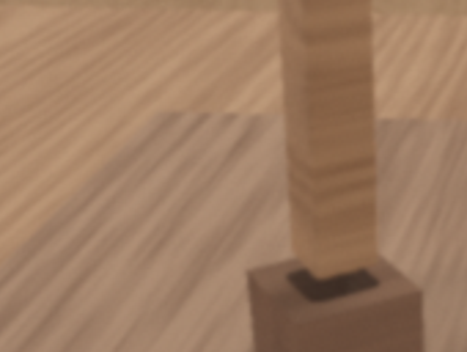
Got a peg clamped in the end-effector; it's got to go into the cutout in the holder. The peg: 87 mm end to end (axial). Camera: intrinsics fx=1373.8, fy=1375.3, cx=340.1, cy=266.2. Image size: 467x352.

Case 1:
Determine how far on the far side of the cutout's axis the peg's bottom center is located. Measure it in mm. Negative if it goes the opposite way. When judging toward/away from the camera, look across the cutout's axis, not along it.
-0.9

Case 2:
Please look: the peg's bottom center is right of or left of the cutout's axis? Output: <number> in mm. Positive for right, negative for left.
0.7

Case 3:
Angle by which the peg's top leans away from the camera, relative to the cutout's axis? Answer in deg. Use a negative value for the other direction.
-4

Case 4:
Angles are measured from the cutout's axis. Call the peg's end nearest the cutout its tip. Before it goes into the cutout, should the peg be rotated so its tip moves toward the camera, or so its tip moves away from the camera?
It should be rotated so its tip moves toward the camera.
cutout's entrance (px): [332, 279]
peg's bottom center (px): [334, 259]
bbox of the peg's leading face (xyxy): [294, 239, 375, 280]
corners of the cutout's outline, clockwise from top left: [281, 274], [350, 256], [384, 285], [312, 305]
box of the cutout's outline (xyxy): [281, 256, 384, 305]
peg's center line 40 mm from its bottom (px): [325, 33]
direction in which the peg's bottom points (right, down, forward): [0.03, 0.86, 0.50]
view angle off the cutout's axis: 63 degrees
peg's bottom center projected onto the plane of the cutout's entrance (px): [336, 282]
